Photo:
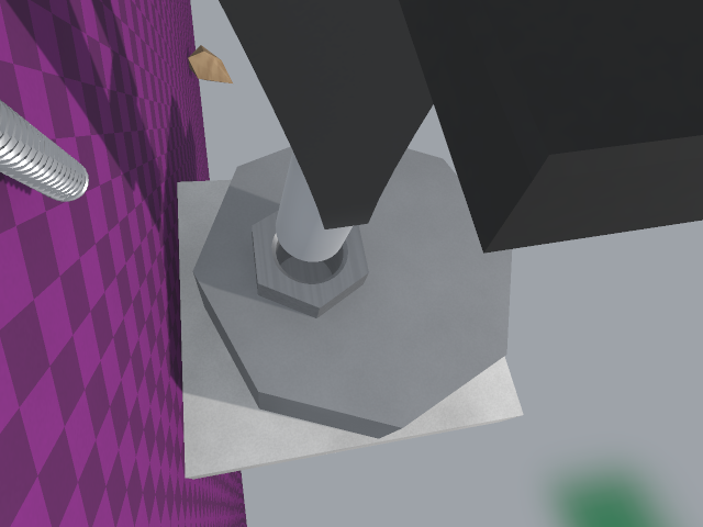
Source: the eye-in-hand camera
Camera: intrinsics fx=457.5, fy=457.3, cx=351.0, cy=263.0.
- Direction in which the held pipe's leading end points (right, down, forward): [-0.26, 0.38, 0.89]

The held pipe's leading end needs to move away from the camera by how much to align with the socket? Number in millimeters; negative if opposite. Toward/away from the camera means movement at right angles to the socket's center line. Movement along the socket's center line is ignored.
0

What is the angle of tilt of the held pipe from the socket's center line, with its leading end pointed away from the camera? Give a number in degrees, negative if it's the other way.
3
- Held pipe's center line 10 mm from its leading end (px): [316, 215]
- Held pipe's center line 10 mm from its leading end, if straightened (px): [313, 213]
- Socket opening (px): [310, 249]
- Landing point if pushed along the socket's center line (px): [307, 247]
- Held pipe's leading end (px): [310, 229]
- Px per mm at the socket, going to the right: 2.9

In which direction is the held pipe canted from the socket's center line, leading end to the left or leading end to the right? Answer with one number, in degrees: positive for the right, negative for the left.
-5

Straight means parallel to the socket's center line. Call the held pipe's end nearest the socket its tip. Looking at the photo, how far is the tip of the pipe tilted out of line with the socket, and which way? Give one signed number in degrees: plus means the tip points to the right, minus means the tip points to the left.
-5°
